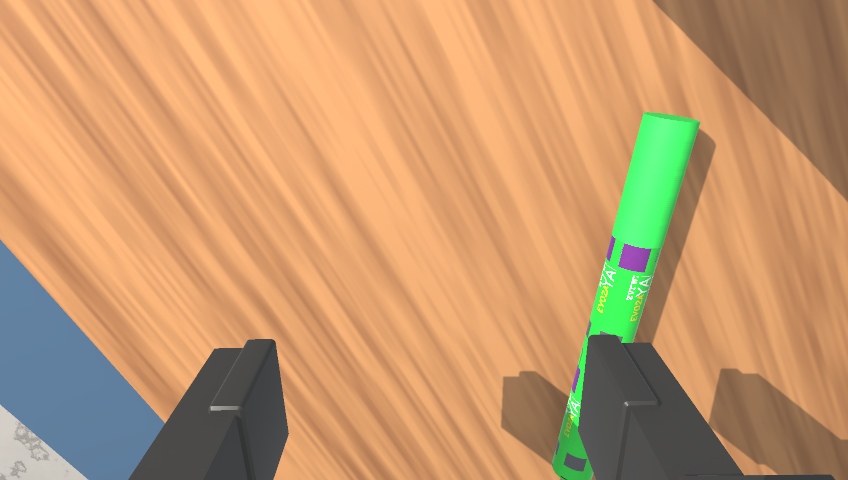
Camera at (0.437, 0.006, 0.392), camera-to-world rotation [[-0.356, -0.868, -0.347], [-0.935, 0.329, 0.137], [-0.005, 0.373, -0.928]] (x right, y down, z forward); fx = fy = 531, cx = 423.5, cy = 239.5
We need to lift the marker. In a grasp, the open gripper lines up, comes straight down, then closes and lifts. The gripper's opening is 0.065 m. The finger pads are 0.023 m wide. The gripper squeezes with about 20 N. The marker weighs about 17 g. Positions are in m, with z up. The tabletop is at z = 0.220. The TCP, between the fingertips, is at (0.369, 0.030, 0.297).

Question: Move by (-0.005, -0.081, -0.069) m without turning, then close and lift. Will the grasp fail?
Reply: No.

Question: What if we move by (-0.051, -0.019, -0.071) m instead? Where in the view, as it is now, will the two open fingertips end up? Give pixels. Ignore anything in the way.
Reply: (440, 359) and (616, 356)

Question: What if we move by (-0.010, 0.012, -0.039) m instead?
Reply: (295, 341) and (515, 338)

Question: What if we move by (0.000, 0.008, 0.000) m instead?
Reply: (250, 399) and (546, 395)
